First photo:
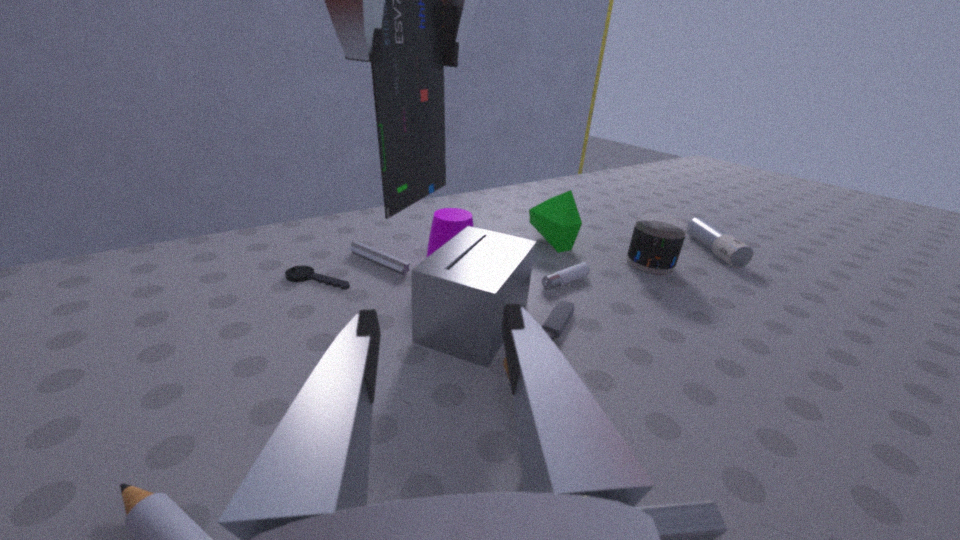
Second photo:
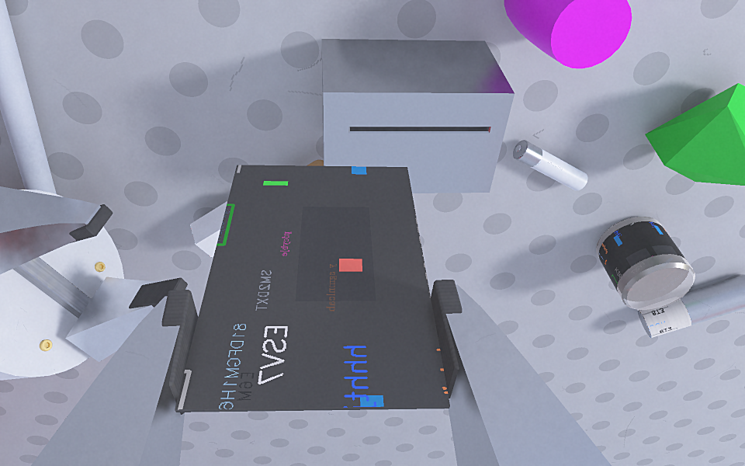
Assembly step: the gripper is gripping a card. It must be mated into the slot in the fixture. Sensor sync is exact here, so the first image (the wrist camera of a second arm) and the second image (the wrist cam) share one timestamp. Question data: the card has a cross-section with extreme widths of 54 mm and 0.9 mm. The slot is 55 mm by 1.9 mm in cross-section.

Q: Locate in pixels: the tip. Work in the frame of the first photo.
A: (419, 200)

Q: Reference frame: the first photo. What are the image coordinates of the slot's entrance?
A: (468, 250)

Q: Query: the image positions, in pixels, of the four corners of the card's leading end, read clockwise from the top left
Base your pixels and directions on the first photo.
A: (387, 218), (443, 185), (444, 185), (389, 218)

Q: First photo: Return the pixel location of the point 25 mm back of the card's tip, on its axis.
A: (416, 146)

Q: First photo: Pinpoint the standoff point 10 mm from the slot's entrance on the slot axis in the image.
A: (469, 234)

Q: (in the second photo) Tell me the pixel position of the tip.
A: (322, 166)

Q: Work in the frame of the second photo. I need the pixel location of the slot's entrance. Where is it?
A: (420, 129)

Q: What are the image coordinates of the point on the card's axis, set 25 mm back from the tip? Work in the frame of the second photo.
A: (321, 216)

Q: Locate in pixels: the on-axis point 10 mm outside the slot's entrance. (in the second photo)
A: (424, 144)

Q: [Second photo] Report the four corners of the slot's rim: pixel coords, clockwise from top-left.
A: (351, 127), (488, 127), (487, 131), (351, 132)

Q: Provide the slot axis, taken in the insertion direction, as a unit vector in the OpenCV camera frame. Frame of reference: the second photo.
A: [-0.07, -0.68, 0.73]

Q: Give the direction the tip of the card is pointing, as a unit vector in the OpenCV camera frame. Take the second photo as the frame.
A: [-0.04, -0.66, 0.75]

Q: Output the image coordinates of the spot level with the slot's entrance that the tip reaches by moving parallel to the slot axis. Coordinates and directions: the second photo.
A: (321, 105)

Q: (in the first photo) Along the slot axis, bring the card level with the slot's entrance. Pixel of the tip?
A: (419, 272)

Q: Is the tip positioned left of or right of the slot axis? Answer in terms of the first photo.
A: left

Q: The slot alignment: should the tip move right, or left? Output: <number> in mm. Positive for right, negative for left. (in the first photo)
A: 26.6

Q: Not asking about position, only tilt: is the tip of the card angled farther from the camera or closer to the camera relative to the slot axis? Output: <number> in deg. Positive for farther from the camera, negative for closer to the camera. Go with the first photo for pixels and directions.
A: 0.8

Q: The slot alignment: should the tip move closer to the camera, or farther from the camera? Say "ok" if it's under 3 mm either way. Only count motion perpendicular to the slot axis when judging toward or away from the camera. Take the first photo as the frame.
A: farther

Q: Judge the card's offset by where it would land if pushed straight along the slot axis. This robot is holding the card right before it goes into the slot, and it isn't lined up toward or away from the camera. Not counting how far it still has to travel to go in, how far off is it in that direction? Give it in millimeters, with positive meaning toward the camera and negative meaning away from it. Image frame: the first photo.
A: +29.6 mm
